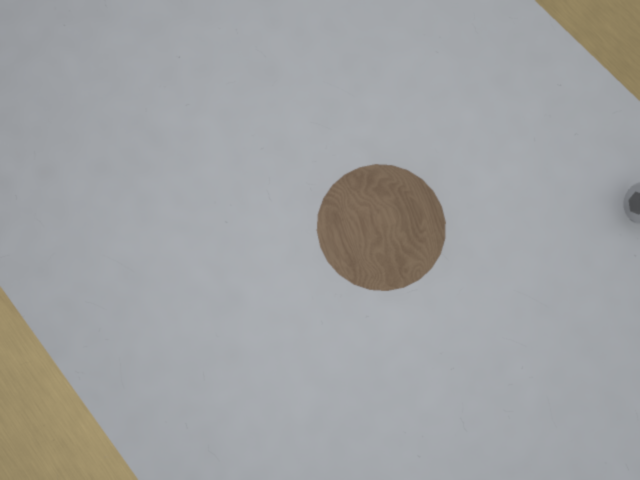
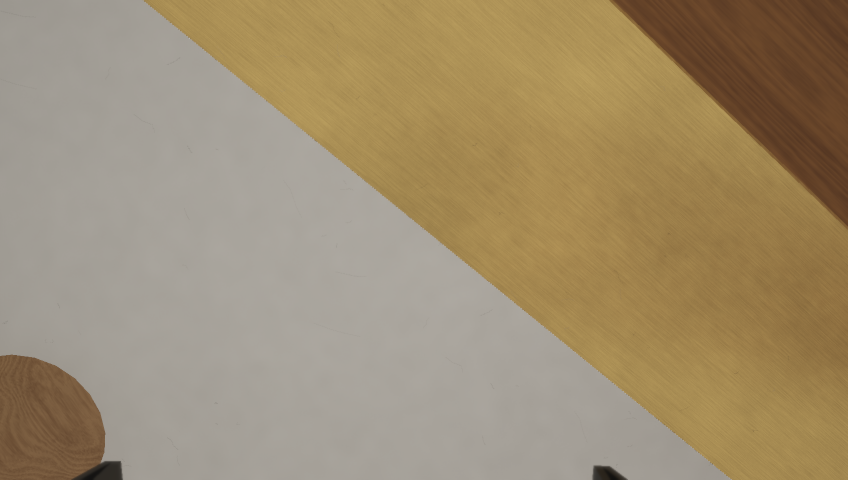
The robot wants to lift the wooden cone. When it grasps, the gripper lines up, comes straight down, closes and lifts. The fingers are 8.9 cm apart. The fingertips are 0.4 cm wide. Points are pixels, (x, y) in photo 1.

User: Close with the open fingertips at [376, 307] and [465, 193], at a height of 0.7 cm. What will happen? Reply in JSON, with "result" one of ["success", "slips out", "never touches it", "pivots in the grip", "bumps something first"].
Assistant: {"result": "slips out"}
